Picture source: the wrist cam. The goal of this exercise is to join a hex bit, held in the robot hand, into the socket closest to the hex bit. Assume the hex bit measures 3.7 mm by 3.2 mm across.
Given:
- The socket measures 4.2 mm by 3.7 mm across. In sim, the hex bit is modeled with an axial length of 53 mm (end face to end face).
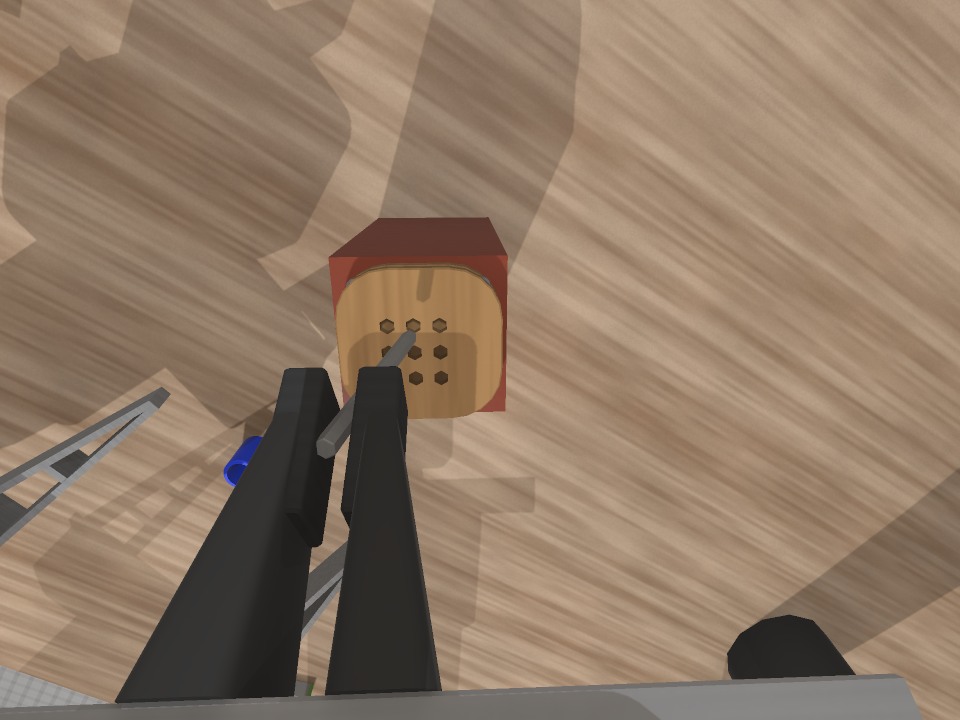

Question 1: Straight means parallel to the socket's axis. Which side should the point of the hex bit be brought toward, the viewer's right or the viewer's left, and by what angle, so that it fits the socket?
The viewer's left, 9°
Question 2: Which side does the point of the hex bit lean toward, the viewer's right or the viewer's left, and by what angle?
The viewer's right, 9°
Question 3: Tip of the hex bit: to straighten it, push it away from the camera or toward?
Away
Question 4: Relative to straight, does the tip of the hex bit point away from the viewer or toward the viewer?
toward
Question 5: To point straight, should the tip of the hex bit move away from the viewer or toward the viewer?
away
